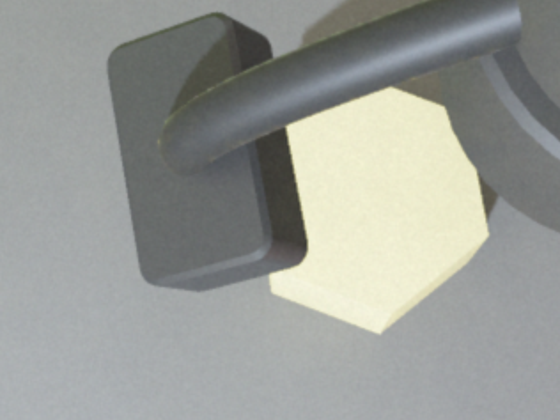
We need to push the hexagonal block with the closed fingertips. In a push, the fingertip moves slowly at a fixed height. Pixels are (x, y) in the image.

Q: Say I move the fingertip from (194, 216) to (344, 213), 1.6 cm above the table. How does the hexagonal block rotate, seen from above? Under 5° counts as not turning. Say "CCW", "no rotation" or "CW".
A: no rotation
